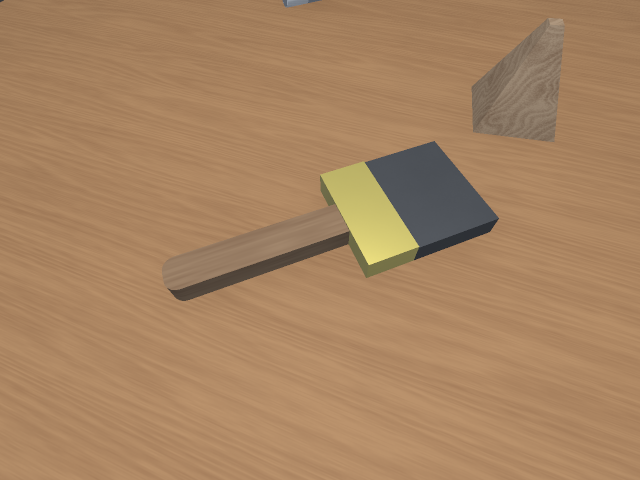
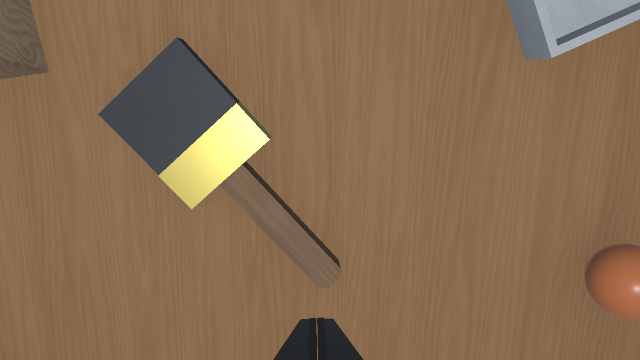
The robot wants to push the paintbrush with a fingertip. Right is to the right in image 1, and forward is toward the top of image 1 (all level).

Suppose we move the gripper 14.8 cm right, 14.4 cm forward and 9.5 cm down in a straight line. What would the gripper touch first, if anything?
The wooden pyramid
